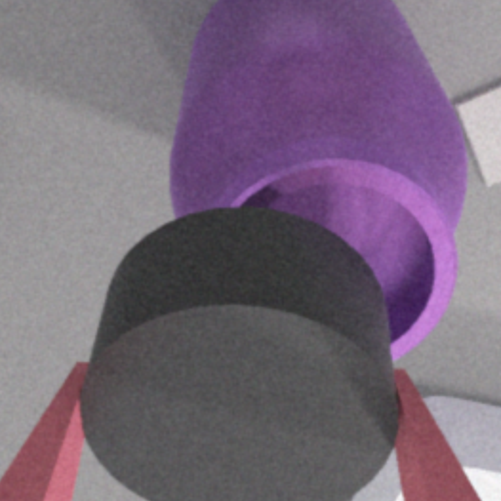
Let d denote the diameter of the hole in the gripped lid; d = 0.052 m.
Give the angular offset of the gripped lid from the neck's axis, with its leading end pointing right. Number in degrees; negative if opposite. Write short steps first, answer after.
Leading end at (245, 322)
20 mm back along its center line: (240, 393)
If it were straight, that would be at (244, 382)
The difference has a component of 5.2 px left
At about 5.42 px/mm, that's 5.2 / 5.42 = 1.0 mm
Its tail end leans asin(1.0 / 20) = 3° that way, so its leading end points right
=> 3

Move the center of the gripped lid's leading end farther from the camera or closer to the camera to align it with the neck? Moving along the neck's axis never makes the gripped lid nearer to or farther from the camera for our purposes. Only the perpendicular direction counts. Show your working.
Leading end at (245, 322), neck at (330, 278)
Gap along the axis ≈ 4.2 mm
Pushed straight on, it lands at (245, 310)
Its miss has a component of 27.4 px farther from the camera
Scale that way ≈ 4.17 px/mm
Offset = 27.4 / 4.17 = 6.6 mm
=> Closer

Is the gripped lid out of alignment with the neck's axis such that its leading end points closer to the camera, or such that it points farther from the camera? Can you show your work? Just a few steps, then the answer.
Leading end at (245, 322)
20 mm back along its center line: (240, 393)
If it were straight, that would be at (244, 382)
The difference has a component of 11.8 px farther from the camera
At about 4.35 px/mm, that's 11.8 / 4.35 = 2.7 mm
Its tail end leans asin(2.7 / 20) = 8° that way, so its leading end points closer to the camera
=> Closer

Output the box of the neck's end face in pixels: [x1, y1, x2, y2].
[209, 166, 453, 376]

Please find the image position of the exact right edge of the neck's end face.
(453, 271)

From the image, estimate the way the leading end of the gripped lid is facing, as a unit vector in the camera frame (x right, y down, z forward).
[0.05, -0.62, 0.78]

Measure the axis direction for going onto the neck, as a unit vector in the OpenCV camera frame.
[0.01, -0.51, 0.86]
